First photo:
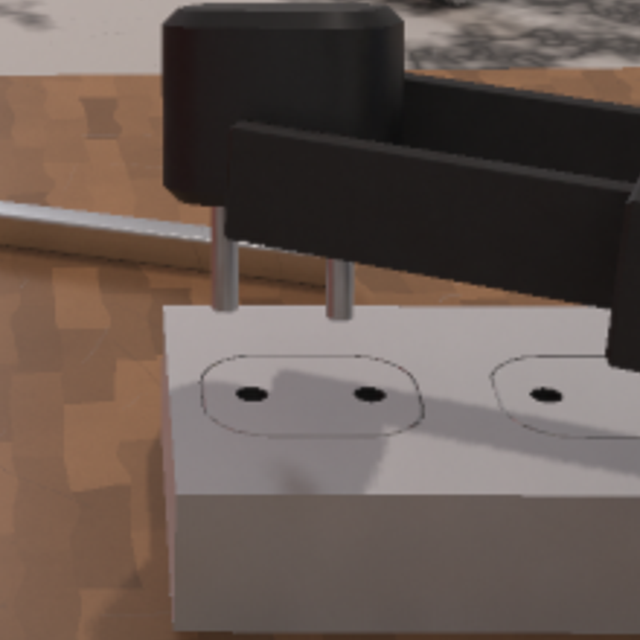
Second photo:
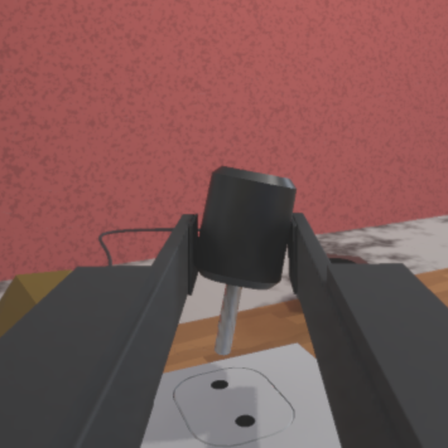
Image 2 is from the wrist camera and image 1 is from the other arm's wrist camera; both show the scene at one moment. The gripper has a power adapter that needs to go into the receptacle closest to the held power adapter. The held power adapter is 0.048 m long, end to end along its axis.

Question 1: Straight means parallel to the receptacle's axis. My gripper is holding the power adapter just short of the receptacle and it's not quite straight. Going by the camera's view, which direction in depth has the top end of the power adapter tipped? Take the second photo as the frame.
Away from the camera

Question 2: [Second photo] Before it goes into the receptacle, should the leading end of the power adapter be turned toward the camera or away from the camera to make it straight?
away

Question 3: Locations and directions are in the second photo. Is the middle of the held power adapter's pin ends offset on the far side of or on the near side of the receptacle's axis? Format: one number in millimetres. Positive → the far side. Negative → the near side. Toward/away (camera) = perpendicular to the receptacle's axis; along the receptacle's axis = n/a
4.8

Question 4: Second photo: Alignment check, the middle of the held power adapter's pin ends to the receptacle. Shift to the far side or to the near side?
Near side

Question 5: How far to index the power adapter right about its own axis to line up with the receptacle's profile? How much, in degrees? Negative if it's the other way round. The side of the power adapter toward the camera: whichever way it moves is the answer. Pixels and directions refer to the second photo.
23

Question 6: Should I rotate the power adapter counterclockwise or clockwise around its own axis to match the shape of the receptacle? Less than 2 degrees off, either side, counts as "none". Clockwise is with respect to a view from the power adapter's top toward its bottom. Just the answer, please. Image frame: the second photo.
Counterclockwise

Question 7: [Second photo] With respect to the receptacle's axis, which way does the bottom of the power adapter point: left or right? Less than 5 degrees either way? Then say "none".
Left

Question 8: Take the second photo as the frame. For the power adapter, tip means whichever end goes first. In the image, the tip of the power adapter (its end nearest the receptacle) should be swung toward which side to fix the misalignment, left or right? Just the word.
right
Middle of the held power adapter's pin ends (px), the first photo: (281, 315)
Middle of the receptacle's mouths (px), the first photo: (310, 394)
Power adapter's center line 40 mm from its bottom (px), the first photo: (282, 62)
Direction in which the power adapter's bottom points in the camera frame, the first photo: [0.02, 0.98, 0.19]
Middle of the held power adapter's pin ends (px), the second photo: (223, 340)
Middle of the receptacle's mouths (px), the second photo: (231, 401)
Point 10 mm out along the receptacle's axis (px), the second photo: (231, 364)
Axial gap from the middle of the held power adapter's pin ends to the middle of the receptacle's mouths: 14.3 mm
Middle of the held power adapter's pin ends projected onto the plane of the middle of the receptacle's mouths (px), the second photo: (223, 392)
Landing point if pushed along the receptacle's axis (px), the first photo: (278, 395)
